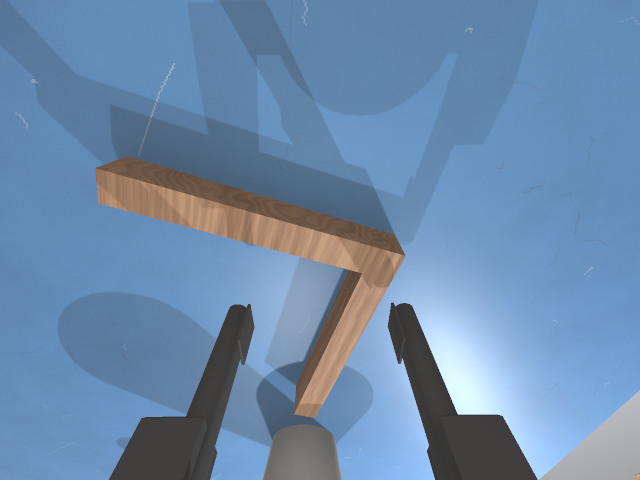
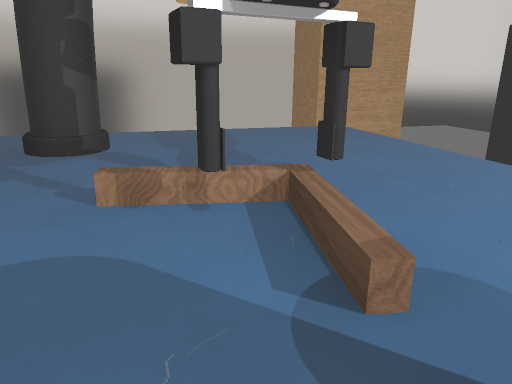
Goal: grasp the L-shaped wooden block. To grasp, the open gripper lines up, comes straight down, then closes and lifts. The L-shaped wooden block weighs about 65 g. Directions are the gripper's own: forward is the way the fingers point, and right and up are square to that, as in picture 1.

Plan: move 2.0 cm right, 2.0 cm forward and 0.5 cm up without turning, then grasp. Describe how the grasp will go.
It's held firmly, and lifts cleanly.

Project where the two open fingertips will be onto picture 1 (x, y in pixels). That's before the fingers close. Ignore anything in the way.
[292, 284] and [416, 283]

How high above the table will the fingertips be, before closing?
1.4 cm

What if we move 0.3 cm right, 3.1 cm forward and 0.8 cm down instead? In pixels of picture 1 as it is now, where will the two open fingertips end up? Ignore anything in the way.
[269, 290] and [382, 289]

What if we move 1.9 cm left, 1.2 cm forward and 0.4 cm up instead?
[223, 295] and [351, 294]

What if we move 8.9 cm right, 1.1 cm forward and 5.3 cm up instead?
[432, 214] and [586, 213]

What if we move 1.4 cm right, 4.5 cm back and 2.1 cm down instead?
[269, 430] and [439, 429]
